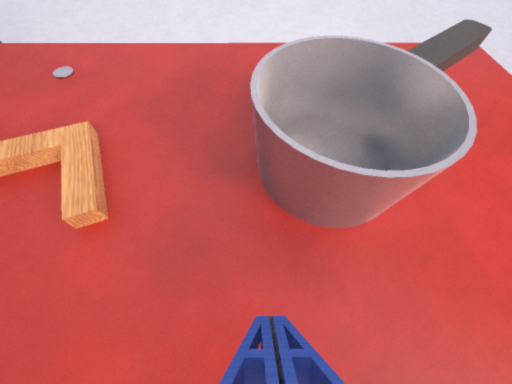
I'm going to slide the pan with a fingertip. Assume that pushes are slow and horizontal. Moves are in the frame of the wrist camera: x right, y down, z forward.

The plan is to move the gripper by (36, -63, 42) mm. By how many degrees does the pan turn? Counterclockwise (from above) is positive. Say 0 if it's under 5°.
0

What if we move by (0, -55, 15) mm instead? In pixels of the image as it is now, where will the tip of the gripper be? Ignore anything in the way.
(268, 190)

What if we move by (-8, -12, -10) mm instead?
(249, 306)

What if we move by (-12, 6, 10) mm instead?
(242, 326)

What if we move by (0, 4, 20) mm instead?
(267, 309)

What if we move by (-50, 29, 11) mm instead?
(159, 374)

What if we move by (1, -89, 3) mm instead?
(273, 109)
